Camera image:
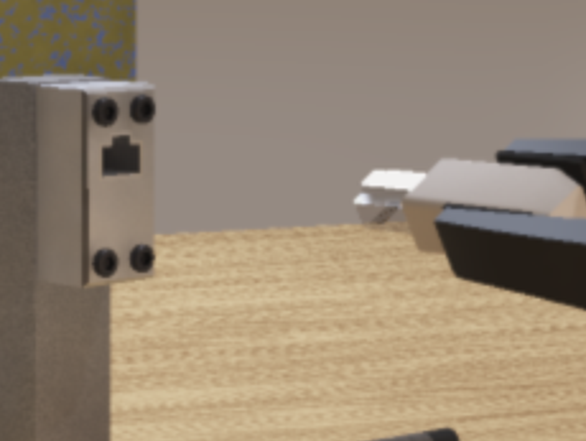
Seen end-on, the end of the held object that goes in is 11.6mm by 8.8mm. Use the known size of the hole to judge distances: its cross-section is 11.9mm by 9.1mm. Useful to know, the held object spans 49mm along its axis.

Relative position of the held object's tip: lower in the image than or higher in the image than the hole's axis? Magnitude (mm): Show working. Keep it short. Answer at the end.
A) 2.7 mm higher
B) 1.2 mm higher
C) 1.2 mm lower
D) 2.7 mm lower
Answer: Leading end at (374, 199), hole at (121, 159)
Gap along the axis ≈ 78.2 mm
Pushed straight in, it lands at (126, 172)
Its miss has a component of 11.8 px down in the image
Scale that way ≈ 4.34 px/mm
Offset = 11.8 / 4.34 = 2.7 mm
So: D

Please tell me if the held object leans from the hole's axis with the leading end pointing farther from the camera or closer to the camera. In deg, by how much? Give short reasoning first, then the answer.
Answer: If it were straight, the held object would be seen about 47° from end-on
It's seen about 49° from end-on
Its tail end leans 49 - 47 = 2° farther from the camera, so its leading end points closer to the camera
So: closer, 2 degrees

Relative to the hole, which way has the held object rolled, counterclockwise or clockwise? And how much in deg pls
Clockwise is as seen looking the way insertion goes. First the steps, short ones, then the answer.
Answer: Across its leading end, its midline runs from (368, 181) to (381, 216)
Matched to the hole, that would run from (375, 177) to (374, 220)
So it's rolled about 30° counterclockwise
So: counterclockwise, 30 degrees

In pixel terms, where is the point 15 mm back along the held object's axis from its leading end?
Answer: (431, 205)

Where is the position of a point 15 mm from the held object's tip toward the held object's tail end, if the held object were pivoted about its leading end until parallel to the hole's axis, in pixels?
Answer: (429, 204)
